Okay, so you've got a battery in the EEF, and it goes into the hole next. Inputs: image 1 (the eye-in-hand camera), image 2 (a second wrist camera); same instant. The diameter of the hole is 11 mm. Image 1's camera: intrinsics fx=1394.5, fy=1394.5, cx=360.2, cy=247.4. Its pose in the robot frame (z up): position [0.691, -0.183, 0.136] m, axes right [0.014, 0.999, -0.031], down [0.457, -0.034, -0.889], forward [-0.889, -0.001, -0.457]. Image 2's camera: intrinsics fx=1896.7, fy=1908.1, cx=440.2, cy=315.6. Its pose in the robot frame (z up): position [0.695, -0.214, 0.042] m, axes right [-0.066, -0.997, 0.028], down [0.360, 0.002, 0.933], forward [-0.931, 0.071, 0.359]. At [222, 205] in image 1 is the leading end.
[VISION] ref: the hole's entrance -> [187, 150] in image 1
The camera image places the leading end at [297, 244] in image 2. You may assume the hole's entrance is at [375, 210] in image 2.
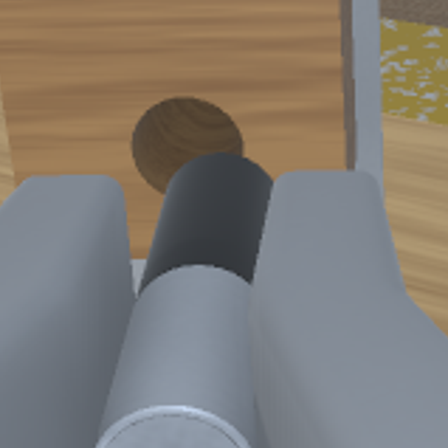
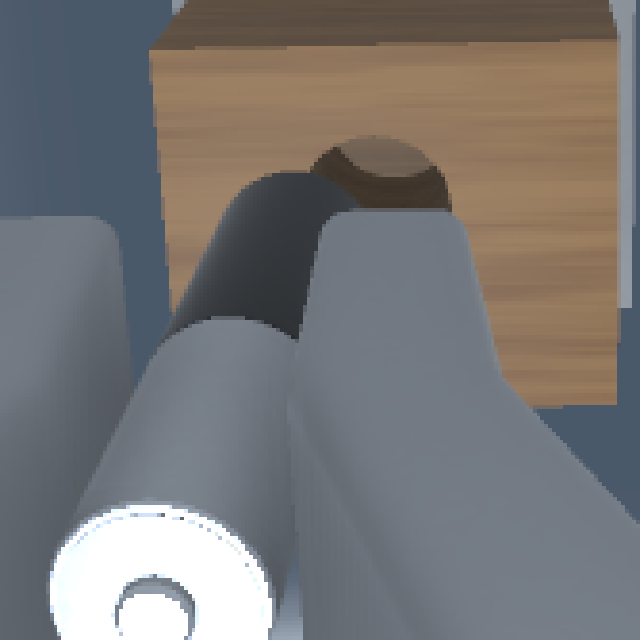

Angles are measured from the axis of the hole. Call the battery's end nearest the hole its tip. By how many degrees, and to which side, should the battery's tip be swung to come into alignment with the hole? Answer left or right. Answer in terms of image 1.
2 degrees, right
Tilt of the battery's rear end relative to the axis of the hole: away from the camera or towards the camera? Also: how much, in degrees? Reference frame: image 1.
3° towards
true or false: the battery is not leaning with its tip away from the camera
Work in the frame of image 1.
false
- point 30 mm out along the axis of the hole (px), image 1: [136, 302]
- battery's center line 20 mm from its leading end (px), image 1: [205, 305]
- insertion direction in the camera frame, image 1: [0.02, -0.46, 0.89]
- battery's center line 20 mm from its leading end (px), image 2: [247, 375]
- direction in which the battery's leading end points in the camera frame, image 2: [0.07, -0.40, 0.91]
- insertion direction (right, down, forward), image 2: [0.03, -0.36, 0.93]
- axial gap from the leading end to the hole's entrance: 10.4 mm
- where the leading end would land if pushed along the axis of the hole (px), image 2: [311, 197]
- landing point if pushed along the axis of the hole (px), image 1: [234, 159]
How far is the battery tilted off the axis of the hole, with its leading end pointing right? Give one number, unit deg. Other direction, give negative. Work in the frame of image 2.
2
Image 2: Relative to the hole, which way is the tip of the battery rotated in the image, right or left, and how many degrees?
Right, 2 degrees
